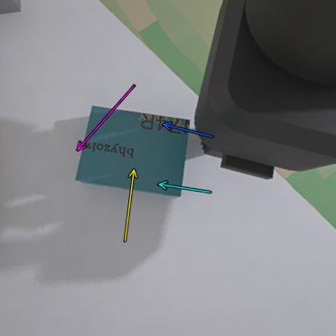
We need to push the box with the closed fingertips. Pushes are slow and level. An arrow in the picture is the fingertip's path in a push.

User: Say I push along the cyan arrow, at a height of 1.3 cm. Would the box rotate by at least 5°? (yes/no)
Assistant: yes
